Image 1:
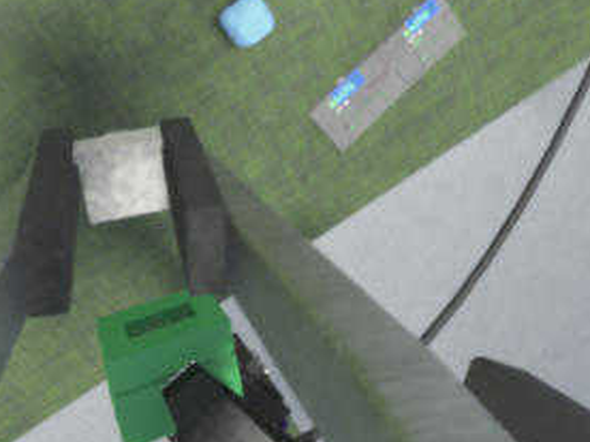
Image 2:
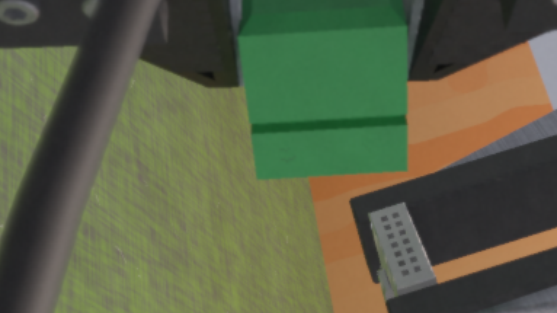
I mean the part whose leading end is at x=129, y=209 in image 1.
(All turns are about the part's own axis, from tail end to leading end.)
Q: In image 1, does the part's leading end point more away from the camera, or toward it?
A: Away
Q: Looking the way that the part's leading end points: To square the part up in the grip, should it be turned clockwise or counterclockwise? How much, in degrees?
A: 0°
